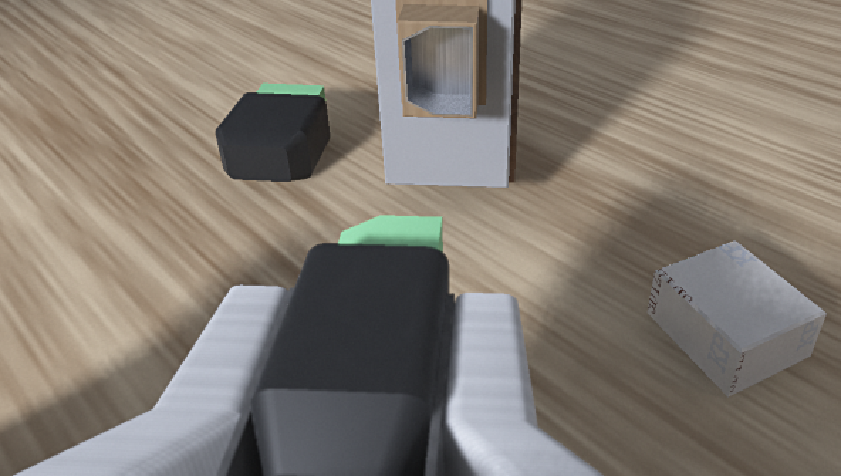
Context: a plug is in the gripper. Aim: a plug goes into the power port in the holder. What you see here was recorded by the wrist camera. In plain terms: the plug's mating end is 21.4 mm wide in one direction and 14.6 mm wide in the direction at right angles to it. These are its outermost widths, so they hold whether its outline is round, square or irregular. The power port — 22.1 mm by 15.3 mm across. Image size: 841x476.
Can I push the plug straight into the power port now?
Yes. It's lined up and straight, so guide it straight in.
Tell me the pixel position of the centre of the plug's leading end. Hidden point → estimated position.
(395, 271)
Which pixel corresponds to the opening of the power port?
(438, 72)
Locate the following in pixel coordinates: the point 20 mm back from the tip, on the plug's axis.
(371, 380)
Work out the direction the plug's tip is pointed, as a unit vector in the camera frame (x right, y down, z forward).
[0.03, -0.52, 0.85]
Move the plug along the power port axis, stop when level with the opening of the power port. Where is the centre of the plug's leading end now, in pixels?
(438, 72)
